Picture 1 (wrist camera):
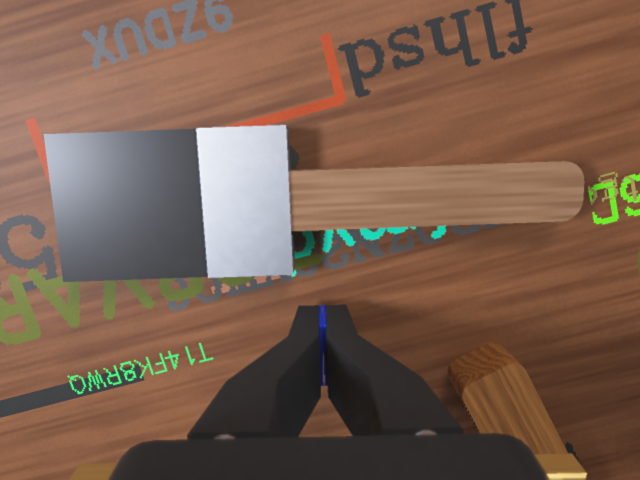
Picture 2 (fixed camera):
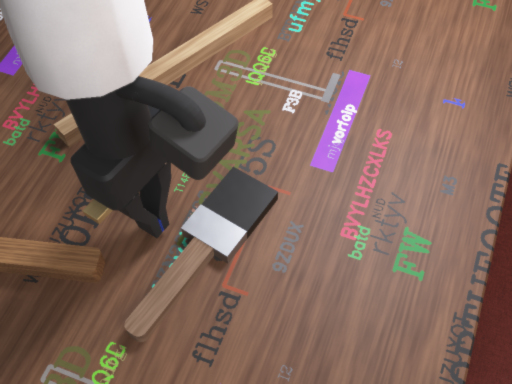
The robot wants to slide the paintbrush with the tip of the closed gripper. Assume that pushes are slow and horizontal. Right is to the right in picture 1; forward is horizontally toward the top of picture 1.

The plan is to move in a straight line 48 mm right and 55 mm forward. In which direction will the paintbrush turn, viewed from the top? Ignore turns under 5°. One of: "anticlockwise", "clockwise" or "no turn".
anticlockwise
